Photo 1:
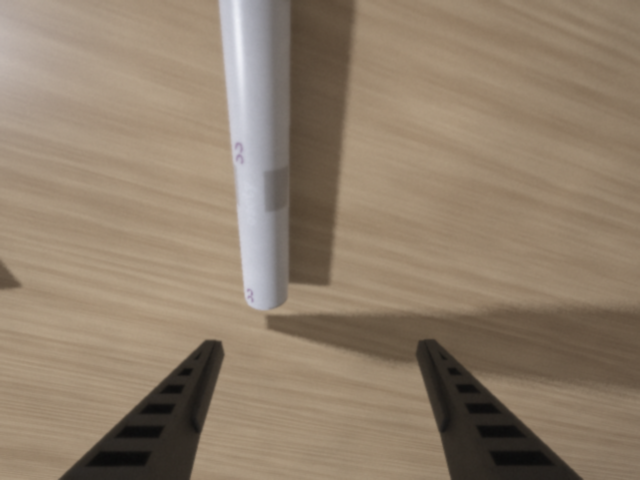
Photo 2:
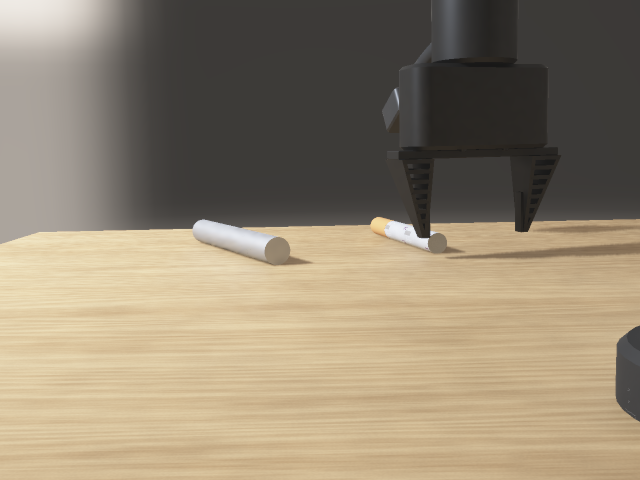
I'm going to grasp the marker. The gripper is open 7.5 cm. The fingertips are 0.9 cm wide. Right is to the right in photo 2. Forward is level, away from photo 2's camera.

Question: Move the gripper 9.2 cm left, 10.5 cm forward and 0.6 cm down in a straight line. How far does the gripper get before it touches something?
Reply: About 11.4 cm
